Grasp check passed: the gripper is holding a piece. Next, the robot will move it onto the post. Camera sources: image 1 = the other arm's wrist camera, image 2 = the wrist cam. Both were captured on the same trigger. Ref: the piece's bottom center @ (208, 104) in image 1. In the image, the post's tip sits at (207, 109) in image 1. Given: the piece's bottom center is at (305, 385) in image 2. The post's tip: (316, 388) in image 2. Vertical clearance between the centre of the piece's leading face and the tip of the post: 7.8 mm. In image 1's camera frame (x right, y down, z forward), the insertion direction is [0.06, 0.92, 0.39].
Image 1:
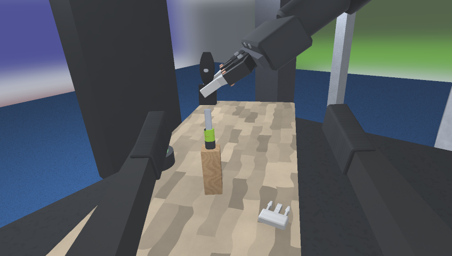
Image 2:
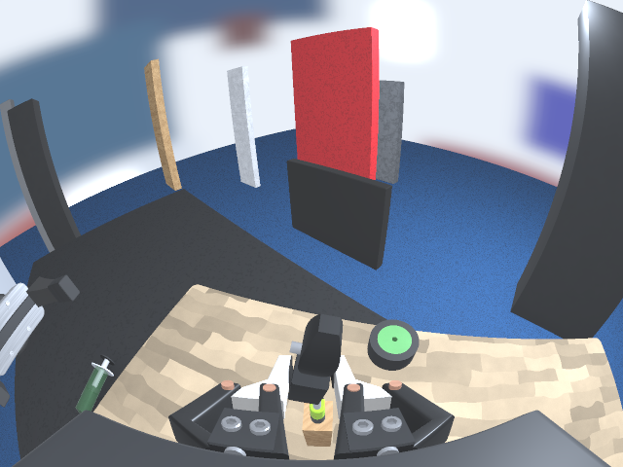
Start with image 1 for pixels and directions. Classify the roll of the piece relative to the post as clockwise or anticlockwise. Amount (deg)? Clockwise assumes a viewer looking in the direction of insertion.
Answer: Clockwise, 4 degrees
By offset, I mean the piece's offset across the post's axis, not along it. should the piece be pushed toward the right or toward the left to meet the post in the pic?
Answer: toward the left
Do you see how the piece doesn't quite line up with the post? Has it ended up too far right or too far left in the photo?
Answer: It's ended up too far right.
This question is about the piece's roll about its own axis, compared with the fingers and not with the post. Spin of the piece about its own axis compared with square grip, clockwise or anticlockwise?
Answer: Clockwise
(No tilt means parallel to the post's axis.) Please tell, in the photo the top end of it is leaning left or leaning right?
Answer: right
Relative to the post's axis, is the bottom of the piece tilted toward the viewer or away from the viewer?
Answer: Toward
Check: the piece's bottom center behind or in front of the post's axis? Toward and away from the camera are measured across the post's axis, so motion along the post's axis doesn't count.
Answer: In front
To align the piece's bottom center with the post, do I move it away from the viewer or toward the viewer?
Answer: Away
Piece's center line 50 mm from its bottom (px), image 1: (207, 59)
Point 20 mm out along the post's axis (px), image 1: (206, 92)
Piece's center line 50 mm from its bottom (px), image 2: (325, 335)
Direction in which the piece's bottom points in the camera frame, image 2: [-0.15, 0.80, 0.58]
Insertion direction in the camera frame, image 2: [0.04, 0.84, 0.54]
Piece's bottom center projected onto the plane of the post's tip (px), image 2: (306, 391)
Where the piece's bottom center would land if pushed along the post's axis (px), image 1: (208, 110)
